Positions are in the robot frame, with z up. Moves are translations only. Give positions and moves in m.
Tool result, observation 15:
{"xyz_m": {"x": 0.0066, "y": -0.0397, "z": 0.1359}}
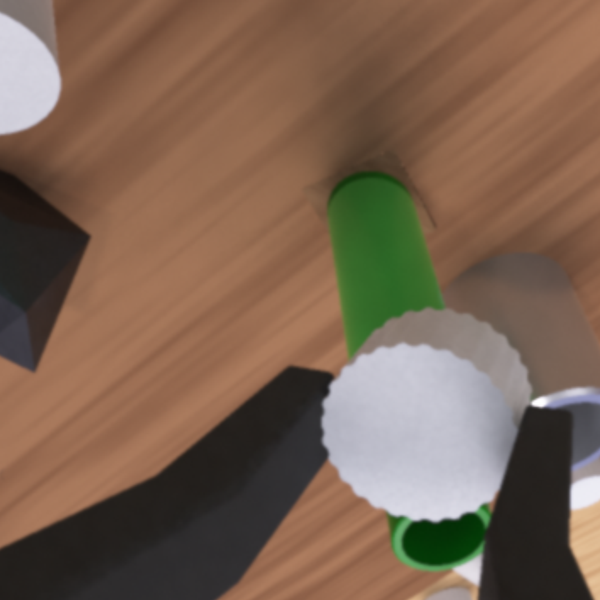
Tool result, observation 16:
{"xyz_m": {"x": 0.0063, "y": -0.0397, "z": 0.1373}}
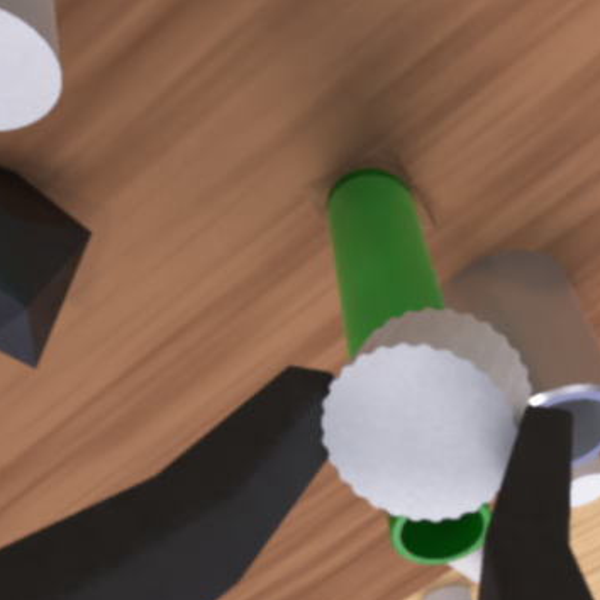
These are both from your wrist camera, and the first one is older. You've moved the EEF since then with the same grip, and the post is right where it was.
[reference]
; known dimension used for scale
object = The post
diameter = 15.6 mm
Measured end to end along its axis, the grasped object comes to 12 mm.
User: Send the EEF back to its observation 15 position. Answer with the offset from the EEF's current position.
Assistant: {"x": 0.0003, "y": 0.0000, "z": -0.0014}
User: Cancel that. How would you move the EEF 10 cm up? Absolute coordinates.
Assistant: {"x": 0.0063, "y": -0.0397, "z": 0.2373}
